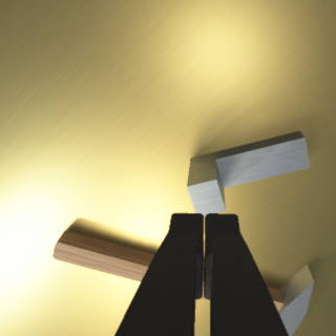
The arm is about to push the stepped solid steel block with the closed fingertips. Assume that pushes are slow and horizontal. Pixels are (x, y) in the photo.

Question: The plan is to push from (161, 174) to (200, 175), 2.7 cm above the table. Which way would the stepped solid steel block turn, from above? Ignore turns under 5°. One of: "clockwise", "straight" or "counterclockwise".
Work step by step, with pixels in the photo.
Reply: In the photo, it goes mostly right.
The center of mass is at (235, 170). Projected to the push's height, it's at (236, 176).
The push's line passes through the center of mass.
Pushing right, through the center of mass, slides it with almost no turn.
Answer: straight
